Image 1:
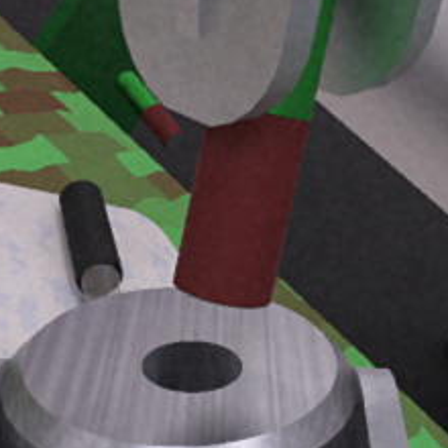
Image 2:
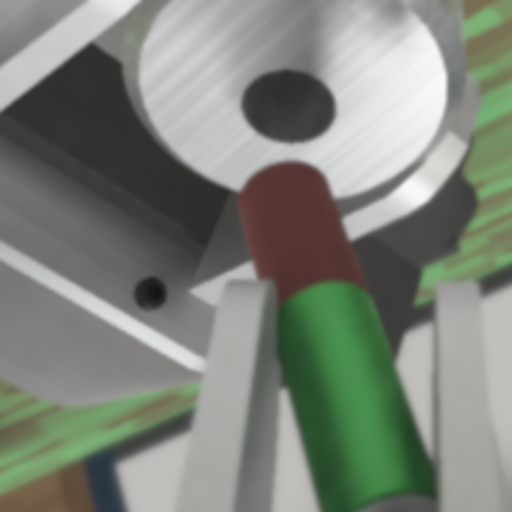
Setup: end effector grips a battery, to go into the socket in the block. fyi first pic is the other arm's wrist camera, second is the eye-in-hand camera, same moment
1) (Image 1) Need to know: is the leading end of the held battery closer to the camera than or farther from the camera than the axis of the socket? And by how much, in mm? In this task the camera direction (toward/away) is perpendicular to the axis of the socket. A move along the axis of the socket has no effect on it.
closer, 3.1 mm

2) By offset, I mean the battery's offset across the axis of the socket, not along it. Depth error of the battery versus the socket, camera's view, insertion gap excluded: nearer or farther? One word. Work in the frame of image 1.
nearer

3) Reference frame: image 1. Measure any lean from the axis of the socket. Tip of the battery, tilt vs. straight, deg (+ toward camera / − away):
13°

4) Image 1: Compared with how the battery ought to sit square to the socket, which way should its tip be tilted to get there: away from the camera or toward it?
Away from the camera

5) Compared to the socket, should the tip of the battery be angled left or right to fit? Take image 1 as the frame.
Right.

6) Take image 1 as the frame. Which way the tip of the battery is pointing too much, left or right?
It points too much to the left.

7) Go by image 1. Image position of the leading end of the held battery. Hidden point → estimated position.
(220, 295)

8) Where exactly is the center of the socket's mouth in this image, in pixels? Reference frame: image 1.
(192, 365)

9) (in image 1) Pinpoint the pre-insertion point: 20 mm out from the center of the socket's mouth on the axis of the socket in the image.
(194, 196)

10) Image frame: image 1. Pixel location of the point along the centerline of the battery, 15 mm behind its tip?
(250, 155)

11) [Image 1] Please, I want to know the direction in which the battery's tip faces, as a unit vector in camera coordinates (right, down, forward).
[-0.21, 0.97, 0.09]

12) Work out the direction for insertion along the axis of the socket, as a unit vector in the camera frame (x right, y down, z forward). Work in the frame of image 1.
[-0.03, 0.95, 0.33]

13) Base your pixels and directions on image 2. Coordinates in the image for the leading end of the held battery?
(283, 194)

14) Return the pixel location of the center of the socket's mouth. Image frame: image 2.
(289, 107)

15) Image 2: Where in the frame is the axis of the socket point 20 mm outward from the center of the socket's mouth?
(272, 230)

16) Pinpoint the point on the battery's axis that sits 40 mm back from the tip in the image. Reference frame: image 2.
(378, 493)

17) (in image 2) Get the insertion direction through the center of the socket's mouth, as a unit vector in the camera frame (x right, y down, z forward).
[0.00, -0.59, 0.80]

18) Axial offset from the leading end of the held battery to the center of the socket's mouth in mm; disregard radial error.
10.2 mm

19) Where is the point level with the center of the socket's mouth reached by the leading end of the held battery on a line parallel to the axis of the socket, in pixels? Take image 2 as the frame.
(291, 135)

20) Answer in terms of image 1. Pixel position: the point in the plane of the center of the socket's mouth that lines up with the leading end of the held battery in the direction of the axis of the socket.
(218, 380)

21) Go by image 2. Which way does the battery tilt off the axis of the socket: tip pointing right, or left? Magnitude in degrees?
left, 16°
